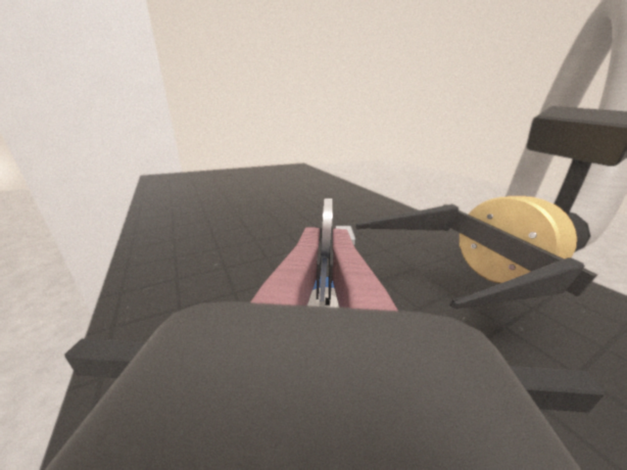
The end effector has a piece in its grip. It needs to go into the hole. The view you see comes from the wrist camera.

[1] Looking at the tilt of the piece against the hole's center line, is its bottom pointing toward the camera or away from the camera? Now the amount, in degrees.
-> 0°
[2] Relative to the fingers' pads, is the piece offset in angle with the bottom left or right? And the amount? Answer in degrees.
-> 1° left
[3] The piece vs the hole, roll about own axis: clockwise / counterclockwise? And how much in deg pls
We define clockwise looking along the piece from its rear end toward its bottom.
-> Can't tell exactly from this view: probably between 20° clockwise and 11° counterclockwise. A closer look or another angle would help.
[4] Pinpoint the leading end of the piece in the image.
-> (321, 301)
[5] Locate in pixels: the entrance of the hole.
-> (327, 301)
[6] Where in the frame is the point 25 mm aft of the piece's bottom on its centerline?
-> (324, 264)
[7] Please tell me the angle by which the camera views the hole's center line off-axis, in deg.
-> 49
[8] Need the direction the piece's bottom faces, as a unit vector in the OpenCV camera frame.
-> [-0.04, 0.89, 0.45]
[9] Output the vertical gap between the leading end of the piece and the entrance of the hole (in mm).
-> 1.0
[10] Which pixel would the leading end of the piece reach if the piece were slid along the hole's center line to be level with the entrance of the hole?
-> (321, 303)
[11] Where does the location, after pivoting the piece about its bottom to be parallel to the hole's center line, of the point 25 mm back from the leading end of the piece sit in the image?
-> (323, 264)
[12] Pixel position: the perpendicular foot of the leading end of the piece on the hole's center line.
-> (327, 300)
